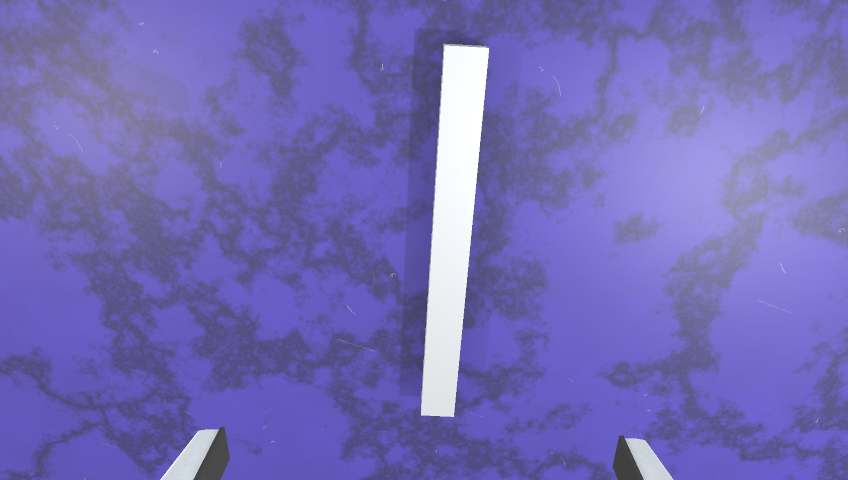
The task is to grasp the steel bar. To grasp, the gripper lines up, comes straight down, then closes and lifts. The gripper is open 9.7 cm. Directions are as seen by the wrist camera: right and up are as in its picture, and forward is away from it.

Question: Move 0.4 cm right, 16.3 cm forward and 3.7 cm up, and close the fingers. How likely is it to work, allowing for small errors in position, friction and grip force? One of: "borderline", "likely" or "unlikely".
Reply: borderline

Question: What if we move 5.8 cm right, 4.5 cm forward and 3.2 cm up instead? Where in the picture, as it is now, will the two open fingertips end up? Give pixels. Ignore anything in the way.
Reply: [450, 295] and [738, 301]
